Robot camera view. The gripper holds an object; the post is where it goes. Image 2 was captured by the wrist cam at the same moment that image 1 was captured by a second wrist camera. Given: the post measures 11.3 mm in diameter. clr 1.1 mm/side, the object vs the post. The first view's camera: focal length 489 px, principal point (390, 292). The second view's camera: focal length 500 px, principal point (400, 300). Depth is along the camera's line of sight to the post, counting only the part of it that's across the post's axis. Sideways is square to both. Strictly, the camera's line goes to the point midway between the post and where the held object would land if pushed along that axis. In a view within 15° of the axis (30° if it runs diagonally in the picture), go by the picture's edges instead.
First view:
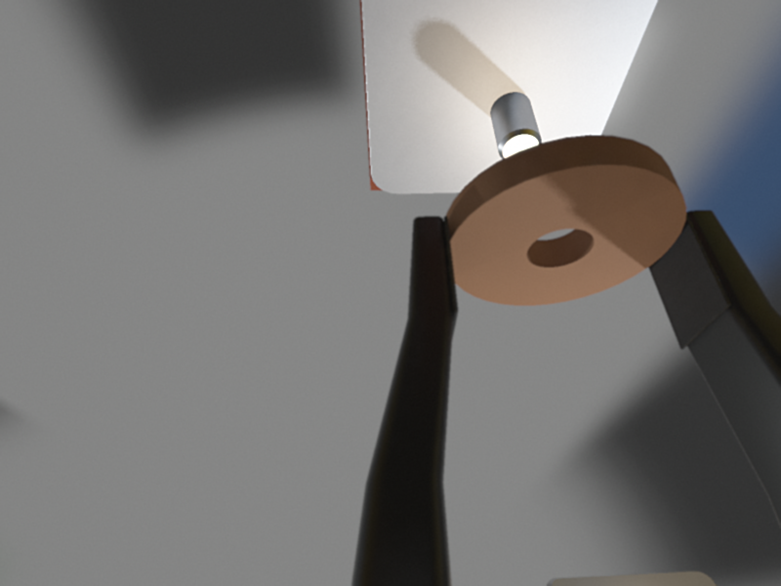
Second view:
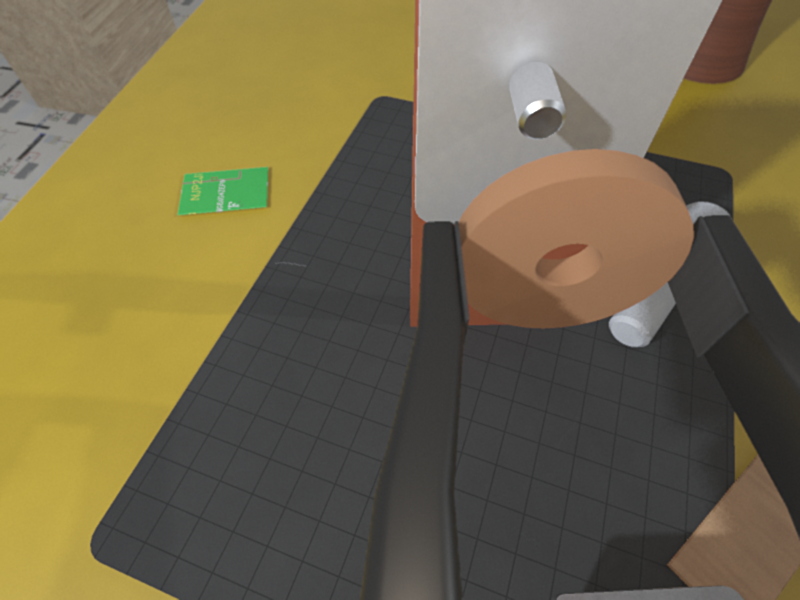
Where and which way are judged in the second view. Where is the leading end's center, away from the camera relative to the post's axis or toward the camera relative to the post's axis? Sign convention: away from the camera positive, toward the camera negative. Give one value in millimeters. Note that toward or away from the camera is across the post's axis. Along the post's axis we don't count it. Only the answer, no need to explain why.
5.9
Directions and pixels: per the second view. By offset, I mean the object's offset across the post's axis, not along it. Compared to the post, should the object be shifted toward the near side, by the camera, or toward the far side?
Toward the near side, 5.9 mm.
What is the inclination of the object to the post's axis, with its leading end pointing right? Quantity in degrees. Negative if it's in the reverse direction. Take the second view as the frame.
0
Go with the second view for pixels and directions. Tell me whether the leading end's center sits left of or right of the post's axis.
Left
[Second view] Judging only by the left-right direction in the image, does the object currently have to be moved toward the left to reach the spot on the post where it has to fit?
No
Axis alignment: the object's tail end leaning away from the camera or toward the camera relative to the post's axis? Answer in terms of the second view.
Toward
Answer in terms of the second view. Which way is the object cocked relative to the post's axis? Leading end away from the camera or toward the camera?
Away
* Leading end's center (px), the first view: (552, 220)
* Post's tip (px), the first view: (520, 149)
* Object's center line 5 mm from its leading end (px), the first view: (557, 239)
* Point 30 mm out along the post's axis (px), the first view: (543, 237)
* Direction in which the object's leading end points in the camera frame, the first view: [-0.04, -0.85, 0.52]
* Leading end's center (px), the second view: (561, 239)
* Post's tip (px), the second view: (543, 123)
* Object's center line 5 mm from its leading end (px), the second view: (565, 256)
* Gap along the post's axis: 30.7 mm
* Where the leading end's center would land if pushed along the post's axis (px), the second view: (536, 145)
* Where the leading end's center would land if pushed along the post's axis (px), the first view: (526, 128)
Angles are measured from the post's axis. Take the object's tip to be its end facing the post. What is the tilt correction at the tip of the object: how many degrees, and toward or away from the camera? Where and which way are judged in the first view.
3° away from the camera
